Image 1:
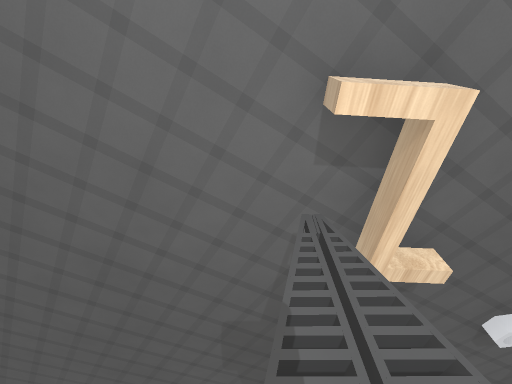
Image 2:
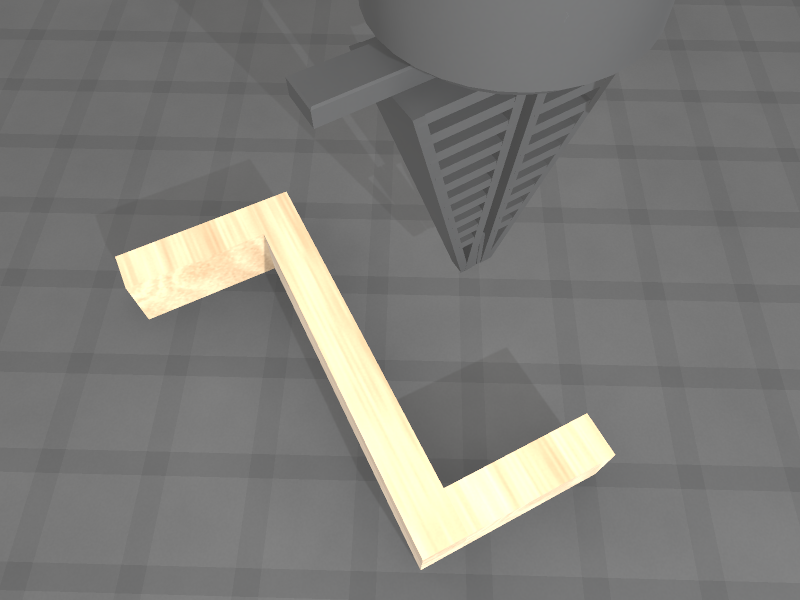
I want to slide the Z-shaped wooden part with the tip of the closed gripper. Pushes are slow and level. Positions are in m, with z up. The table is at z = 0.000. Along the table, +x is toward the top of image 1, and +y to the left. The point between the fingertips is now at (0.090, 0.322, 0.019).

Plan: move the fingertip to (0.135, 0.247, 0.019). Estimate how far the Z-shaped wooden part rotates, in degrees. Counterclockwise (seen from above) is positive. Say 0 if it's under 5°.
-19

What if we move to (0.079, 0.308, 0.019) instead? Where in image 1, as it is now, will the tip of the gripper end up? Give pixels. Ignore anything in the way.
(329, 230)

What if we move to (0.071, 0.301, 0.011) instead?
(333, 231)
